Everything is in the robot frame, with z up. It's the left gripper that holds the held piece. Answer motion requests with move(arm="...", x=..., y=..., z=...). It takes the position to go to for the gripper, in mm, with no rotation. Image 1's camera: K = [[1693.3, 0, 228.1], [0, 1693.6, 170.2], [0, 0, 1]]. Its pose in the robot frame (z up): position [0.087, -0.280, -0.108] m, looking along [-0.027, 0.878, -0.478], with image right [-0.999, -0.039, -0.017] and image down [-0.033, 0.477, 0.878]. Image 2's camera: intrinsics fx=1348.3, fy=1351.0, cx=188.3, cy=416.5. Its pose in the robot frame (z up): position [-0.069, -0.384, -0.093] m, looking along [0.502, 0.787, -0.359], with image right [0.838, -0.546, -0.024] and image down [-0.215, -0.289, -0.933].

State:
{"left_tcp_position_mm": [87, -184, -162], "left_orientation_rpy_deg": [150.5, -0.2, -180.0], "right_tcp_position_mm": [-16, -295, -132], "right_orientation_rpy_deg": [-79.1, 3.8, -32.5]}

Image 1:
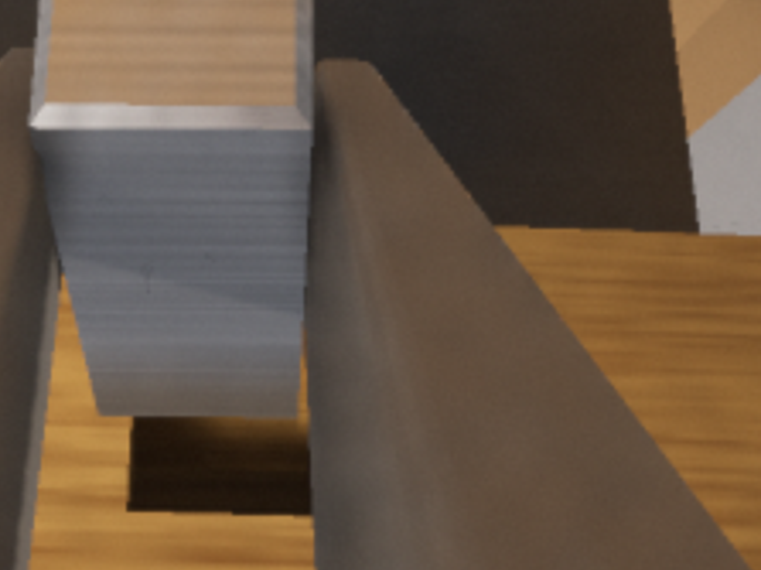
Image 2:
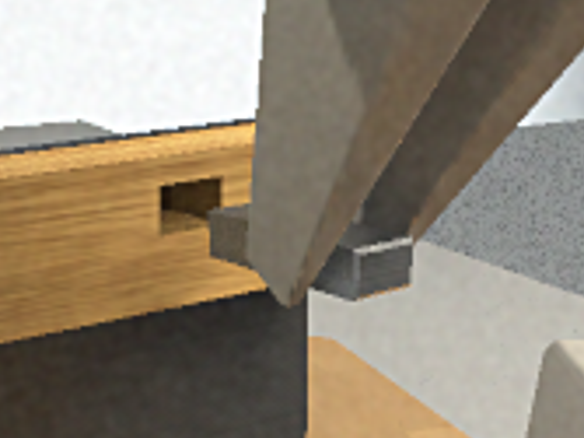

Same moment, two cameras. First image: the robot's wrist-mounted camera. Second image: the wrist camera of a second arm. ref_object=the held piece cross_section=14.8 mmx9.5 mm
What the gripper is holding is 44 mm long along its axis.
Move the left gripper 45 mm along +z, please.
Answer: move(arm="left", x=87, y=-184, z=-117)
